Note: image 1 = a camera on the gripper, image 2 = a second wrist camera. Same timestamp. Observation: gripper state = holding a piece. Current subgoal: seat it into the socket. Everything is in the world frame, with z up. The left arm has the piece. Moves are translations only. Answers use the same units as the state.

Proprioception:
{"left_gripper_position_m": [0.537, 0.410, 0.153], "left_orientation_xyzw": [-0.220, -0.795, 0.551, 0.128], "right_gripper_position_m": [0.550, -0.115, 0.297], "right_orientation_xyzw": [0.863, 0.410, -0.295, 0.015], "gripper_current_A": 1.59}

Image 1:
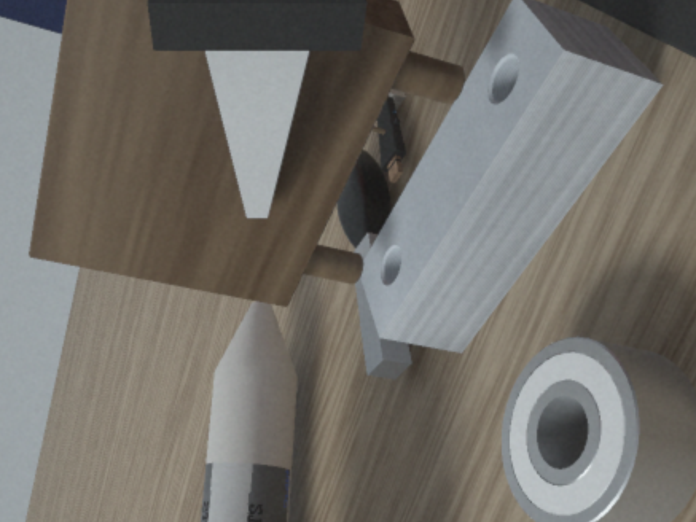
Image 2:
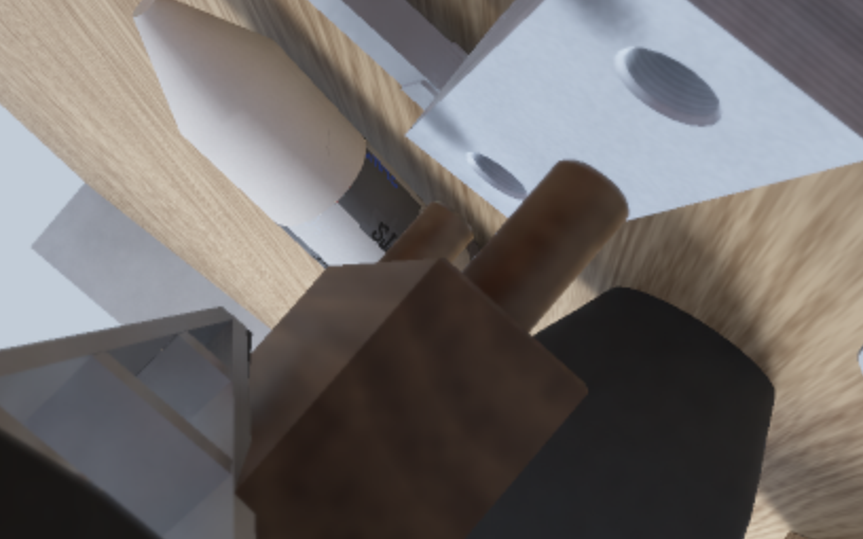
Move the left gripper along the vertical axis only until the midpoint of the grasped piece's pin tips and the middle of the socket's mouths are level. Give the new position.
[0.537, 0.410, 0.146]
